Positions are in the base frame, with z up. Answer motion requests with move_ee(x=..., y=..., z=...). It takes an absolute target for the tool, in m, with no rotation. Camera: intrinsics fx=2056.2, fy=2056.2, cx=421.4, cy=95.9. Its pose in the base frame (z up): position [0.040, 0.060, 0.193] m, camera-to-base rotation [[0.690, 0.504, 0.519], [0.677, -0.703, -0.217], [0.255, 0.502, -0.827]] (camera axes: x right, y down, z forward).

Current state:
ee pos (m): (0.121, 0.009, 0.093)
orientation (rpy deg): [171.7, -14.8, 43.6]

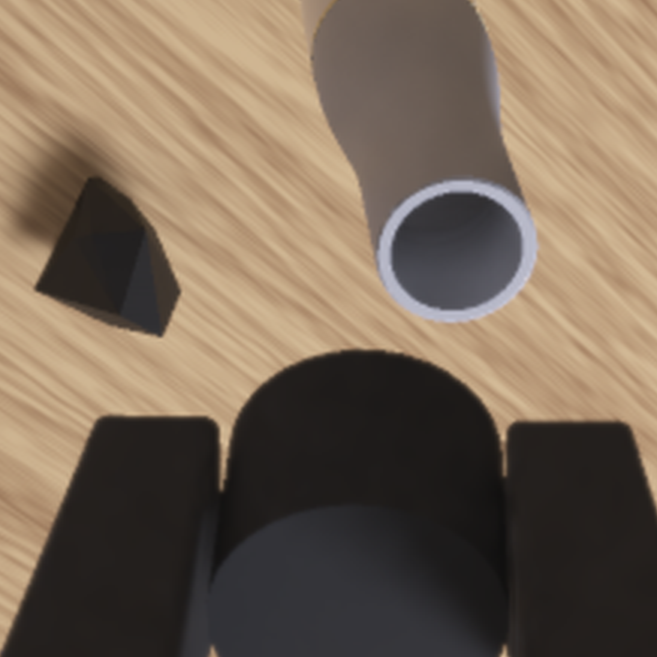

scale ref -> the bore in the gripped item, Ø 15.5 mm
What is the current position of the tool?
(0.121, 0.009, 0.093)
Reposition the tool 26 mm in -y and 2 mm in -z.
move_ee(x=0.121, y=-0.017, z=0.091)
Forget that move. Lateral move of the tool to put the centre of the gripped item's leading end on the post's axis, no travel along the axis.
move_ee(x=0.134, y=0.012, z=0.095)
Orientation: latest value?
[171.7, -14.8, 43.6]
